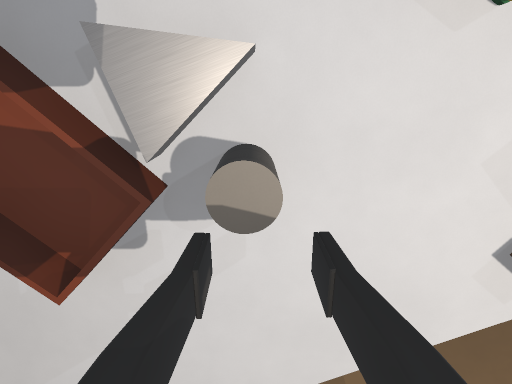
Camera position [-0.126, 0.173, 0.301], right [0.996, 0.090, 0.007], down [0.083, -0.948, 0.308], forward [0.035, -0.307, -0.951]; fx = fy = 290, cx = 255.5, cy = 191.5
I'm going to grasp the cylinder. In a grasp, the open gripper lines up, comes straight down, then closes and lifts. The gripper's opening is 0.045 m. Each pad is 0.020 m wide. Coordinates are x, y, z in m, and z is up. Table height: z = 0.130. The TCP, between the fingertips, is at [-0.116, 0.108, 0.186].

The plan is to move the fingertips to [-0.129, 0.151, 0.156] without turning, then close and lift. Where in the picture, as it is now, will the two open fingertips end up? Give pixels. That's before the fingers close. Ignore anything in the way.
[199, 144] and [289, 143]

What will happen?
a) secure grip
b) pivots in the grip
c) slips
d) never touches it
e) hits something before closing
c

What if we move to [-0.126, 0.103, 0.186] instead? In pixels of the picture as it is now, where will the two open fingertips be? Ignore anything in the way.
[190, 260] and [290, 259]

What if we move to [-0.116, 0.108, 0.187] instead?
[211, 254] and [312, 253]

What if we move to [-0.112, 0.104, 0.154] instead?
[227, 231] and [307, 230]
